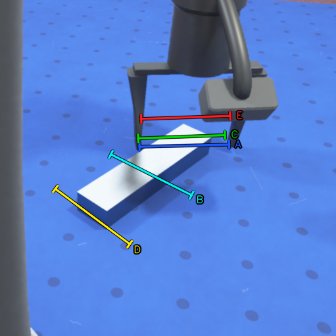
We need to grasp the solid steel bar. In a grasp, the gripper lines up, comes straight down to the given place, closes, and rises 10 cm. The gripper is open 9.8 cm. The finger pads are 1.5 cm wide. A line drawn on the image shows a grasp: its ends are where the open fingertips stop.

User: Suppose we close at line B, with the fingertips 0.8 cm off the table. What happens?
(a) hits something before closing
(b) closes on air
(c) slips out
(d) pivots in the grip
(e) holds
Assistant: e
